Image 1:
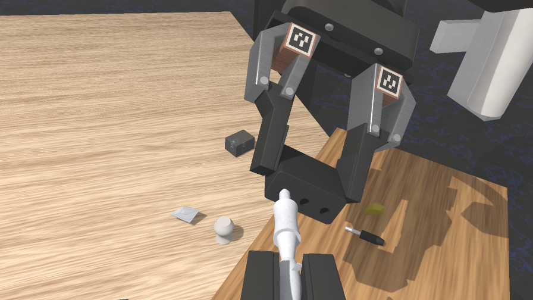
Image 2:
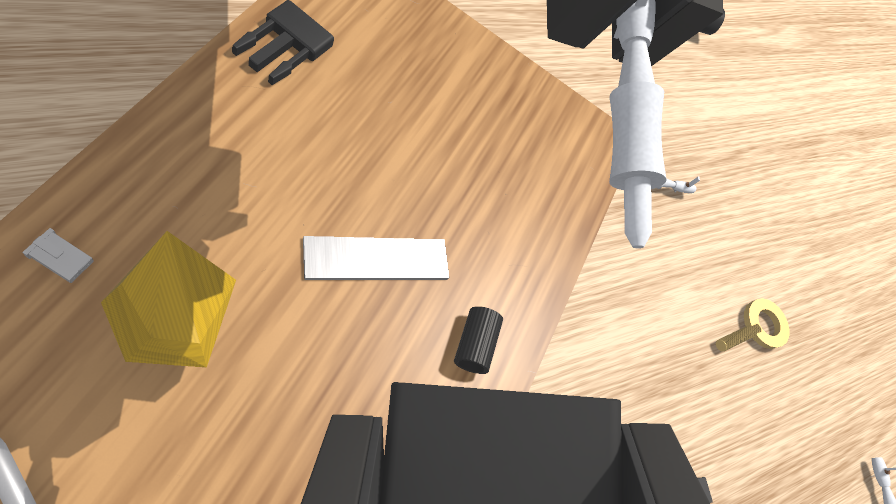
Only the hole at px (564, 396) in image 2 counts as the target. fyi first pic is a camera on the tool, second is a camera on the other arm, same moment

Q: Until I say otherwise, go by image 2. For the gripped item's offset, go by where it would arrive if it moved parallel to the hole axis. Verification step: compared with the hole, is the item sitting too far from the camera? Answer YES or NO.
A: NO
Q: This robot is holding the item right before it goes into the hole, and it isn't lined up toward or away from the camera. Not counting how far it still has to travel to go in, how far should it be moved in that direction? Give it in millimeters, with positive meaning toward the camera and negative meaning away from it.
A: -15 mm
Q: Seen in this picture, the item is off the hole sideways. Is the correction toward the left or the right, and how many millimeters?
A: Toward the left, 13 mm
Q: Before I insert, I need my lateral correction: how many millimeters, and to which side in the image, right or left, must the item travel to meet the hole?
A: 13 mm, left
